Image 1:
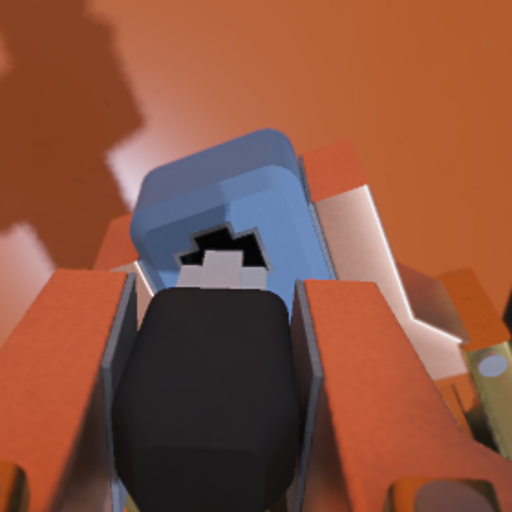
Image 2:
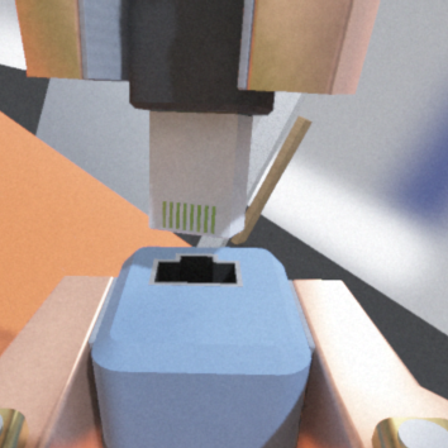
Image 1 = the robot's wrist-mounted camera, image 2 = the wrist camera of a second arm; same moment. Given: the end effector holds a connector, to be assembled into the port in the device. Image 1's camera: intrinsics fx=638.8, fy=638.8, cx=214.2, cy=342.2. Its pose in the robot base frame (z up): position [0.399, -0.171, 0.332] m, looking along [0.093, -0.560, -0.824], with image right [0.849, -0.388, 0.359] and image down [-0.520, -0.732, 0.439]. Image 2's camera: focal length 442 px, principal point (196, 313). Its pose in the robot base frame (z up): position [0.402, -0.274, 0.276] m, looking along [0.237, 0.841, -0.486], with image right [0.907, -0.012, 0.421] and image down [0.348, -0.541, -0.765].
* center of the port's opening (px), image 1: (223, 263)
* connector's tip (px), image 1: (223, 287)
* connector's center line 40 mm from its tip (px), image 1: (201, 465)
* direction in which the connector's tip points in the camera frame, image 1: [0.06, -0.46, 0.89]
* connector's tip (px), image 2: (196, 230)
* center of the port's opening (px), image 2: (196, 272)
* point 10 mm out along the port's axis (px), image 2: (196, 206)
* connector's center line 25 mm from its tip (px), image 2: (206, 19)
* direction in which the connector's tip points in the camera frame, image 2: [-0.04, 0.92, 0.38]
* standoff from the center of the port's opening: 6.6 mm
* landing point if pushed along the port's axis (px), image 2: (196, 272)
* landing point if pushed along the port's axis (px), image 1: (224, 263)
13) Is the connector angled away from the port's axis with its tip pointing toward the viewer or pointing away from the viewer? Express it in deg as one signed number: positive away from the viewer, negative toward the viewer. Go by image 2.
-11
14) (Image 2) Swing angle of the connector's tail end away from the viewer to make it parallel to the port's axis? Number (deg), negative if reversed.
-11
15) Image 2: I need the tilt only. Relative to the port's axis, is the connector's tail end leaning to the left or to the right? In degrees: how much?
right, 2 degrees
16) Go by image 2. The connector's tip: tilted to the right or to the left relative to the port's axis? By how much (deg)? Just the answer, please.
left, 2 degrees
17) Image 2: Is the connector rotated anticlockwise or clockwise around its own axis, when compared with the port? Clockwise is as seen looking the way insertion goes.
clockwise
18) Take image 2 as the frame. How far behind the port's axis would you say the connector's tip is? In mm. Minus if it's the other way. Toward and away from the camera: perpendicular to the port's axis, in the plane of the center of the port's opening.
0.0
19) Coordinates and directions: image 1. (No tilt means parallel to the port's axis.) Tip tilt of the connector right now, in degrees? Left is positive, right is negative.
-2°
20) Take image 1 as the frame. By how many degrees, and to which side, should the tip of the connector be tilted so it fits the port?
2° to the left
